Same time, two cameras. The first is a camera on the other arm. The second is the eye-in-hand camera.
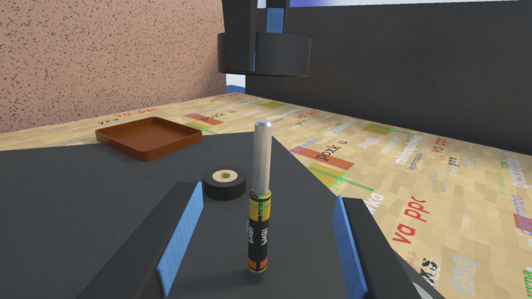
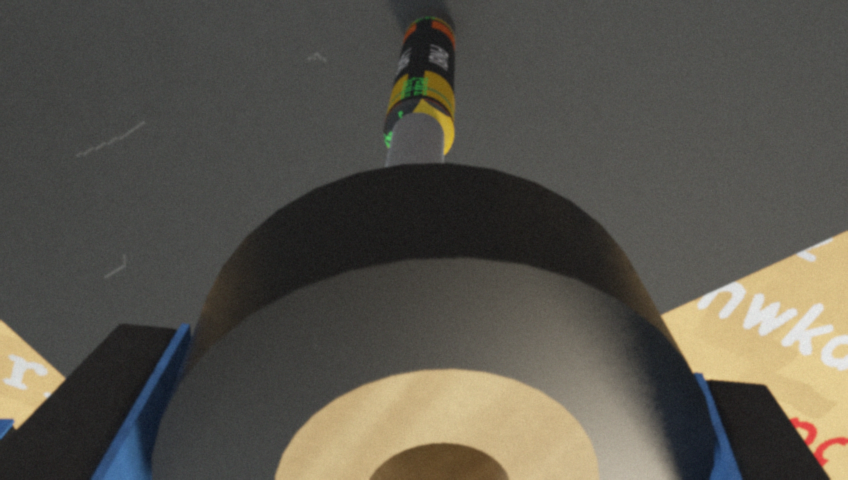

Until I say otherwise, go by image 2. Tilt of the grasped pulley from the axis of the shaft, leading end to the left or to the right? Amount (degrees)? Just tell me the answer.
Left, 5°
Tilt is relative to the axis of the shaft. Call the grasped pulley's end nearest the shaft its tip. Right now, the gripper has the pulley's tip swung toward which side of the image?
Left
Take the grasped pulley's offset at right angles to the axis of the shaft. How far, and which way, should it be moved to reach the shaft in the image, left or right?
3.6 mm left
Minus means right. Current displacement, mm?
-3.6 mm
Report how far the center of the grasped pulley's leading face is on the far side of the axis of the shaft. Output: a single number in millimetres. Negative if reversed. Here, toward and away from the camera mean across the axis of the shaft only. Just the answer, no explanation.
-2.6
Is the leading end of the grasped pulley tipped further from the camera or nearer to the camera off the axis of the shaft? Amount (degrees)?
Further, 2°
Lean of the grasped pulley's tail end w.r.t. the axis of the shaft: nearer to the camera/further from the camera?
Nearer
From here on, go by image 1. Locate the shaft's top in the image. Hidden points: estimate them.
(263, 120)
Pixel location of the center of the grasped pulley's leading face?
(263, 74)
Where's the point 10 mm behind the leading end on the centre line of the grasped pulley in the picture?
(263, 52)
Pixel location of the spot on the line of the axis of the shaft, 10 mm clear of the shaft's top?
(264, 101)
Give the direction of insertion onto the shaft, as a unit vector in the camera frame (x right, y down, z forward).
[-0.05, 0.92, 0.40]
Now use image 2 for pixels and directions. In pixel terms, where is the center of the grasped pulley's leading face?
(426, 365)
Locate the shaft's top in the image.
(403, 263)
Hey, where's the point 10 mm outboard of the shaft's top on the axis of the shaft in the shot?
(397, 309)
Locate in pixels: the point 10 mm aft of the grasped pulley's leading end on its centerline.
(433, 438)
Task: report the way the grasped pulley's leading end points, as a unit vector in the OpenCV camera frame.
[-0.06, -0.48, 0.88]
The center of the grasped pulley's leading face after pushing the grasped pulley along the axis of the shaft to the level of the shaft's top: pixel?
(433, 248)
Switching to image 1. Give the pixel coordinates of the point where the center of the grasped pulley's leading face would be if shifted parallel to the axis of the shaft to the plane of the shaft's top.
(261, 118)
